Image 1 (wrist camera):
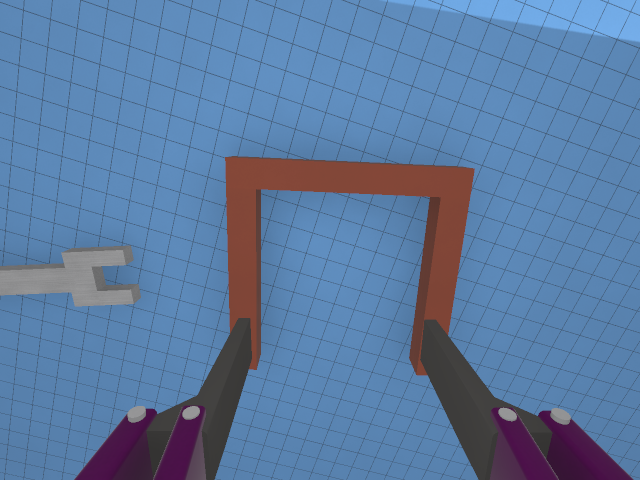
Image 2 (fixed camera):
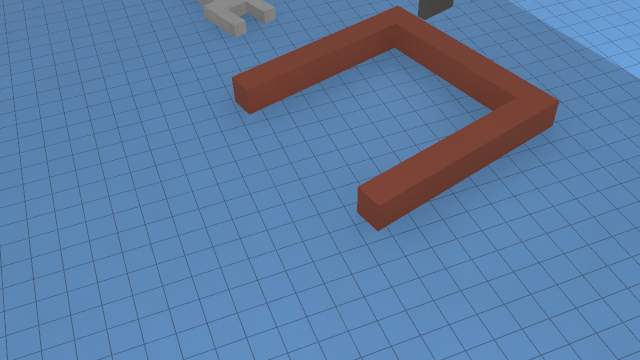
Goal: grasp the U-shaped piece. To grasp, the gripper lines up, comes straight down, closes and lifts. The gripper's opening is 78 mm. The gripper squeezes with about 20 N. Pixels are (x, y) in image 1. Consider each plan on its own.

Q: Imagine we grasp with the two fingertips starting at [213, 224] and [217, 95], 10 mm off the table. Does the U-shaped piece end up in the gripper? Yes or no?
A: No

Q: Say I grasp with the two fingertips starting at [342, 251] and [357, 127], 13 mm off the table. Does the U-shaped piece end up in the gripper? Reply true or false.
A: true

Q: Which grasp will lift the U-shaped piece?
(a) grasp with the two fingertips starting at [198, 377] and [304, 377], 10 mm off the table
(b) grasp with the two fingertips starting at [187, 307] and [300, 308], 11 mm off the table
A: (b)

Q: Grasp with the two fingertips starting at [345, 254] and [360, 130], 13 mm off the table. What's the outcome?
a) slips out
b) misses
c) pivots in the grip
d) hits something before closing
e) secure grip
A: e

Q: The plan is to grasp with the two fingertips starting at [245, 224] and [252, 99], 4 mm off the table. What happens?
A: A finger hits the U-shaped piece on the way in.

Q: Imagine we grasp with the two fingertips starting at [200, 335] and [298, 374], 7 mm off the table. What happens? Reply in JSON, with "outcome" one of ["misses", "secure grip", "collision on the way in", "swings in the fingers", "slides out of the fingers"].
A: {"outcome": "swings in the fingers"}

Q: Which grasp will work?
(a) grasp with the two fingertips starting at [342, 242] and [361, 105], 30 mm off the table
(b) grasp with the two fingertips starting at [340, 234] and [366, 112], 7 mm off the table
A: (b)

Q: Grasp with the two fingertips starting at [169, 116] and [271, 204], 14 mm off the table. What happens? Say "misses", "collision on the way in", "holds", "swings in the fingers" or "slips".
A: holds

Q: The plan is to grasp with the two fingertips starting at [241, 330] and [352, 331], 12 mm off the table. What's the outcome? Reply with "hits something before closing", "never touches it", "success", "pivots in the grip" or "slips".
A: hits something before closing

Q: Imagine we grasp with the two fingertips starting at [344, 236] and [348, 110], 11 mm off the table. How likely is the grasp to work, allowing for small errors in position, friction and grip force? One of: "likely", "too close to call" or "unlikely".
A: too close to call
